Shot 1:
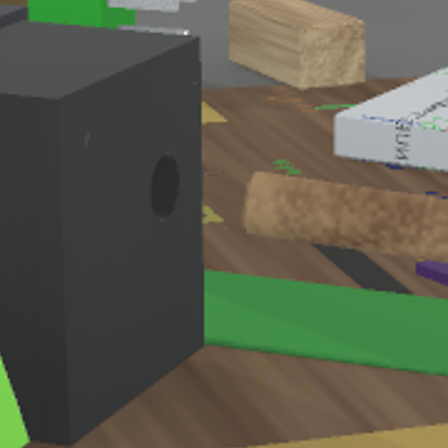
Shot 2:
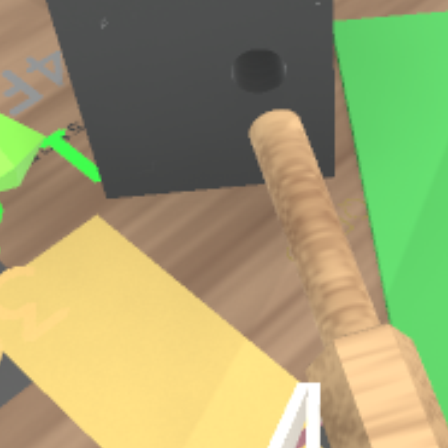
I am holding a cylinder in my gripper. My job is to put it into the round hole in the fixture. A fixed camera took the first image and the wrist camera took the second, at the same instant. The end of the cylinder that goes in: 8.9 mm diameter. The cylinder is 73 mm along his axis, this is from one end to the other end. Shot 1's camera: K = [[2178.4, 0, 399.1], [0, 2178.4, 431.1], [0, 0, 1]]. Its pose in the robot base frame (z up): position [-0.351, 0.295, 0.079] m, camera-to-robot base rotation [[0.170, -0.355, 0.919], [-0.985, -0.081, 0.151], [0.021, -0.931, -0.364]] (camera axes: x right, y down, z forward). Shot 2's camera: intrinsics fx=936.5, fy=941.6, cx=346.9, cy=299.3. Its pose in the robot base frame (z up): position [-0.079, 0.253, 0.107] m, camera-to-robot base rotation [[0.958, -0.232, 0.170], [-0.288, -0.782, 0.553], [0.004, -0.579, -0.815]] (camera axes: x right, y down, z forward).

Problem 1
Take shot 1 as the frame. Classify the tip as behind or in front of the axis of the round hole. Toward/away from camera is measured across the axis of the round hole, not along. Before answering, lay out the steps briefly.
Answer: Shot 1: tip at (248, 201), round hole at (165, 186)
Shot 2: tip at (274, 126), round hole at (258, 71)
Let g be the gap along the axis, d the offset away from shot 1's camera, and s the offset downward in shot 1
s ≈ 0.8 mm
In shot 1 it looks 12.0 mm out along the axis: 0.91 g + 0.41 d = 12.0
In shot 2 it looks 1.5 mm across the axis (right is positive): 0.95 d - 0.3 s = 1.5
Solving: g = 12.4 mm, d = 1.8 mm
So: behind
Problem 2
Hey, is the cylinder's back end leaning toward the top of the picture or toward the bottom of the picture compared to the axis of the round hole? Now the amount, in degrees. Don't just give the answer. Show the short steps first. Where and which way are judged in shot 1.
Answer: Tip at (248, 201)
20 mm back along its center line: (386, 222)
If it were straight, that would be at (380, 216)
The difference has a component of 4.7 px toward the bottom of the picture
At about 7.13 px/mm, that's 4.7 / 7.13 = 0.7 mm
Its back end leans asin(0.7 / 20) = 2° that way, so its tip points toward the top of the picture
So: down, 2°
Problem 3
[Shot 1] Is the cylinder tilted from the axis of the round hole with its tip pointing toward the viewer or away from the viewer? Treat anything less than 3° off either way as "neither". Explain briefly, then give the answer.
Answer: If it were straight, the cylinder would be seen about 68° from end-on
It's seen about 80° from end-on
Its back end leans 80 - 68 = 12° away from the viewer, so its tip points toward the viewer
So: toward
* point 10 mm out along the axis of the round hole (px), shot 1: (229, 194)
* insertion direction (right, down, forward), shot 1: [-0.95, -0.14, 0.30]
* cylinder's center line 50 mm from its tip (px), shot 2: (371, 387)
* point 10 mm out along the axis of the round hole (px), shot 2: (263, 111)
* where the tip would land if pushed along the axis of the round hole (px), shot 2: (267, 76)
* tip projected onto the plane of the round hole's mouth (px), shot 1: (169, 192)
